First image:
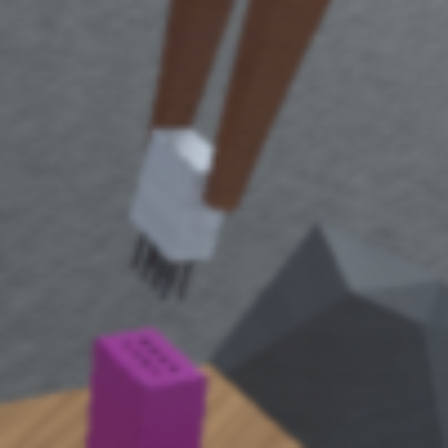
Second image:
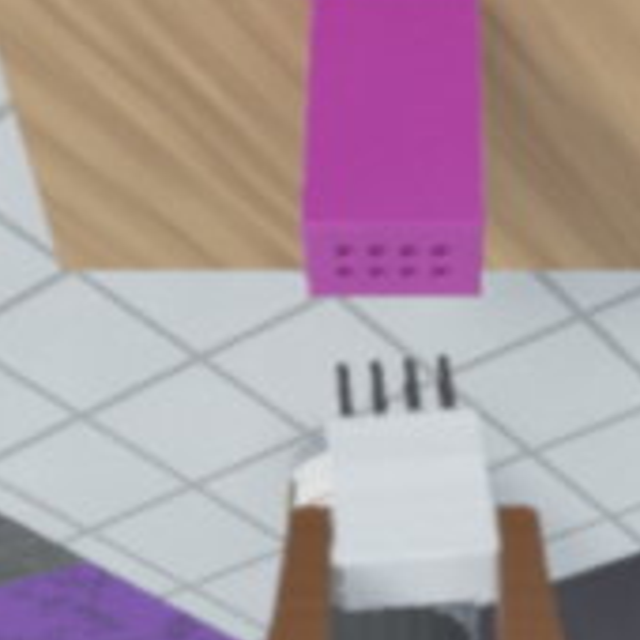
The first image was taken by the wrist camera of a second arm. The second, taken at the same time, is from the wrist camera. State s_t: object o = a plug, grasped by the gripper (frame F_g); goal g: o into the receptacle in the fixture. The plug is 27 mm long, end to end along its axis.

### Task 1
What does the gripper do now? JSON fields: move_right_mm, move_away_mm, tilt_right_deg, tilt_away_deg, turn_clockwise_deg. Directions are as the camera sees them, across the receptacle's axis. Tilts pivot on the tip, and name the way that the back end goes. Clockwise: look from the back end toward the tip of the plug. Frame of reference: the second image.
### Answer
{"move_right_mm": 0.0, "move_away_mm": 0.0, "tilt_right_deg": -6, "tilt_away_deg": 7, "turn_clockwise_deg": 0}
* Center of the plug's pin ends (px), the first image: (156, 282)
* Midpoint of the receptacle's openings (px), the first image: (150, 356)
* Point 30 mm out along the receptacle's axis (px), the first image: (163, 207)
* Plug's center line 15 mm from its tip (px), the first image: (177, 209)
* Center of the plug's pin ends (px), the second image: (392, 374)
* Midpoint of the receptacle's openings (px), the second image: (393, 263)
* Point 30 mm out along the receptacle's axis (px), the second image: (391, 495)
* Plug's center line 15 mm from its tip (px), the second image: (406, 484)
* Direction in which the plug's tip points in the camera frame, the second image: [-0.10, -0.78, 0.61]
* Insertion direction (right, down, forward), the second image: [0.00, -0.86, 0.51]
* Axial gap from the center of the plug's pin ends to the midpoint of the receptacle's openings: 0.0151 m
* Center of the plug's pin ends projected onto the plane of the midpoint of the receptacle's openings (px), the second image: (393, 263)
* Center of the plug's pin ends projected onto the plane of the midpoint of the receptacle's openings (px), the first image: (150, 356)
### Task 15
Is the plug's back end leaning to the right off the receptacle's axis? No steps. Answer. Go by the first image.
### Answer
Yes
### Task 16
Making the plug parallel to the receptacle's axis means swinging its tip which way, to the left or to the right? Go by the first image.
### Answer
Right
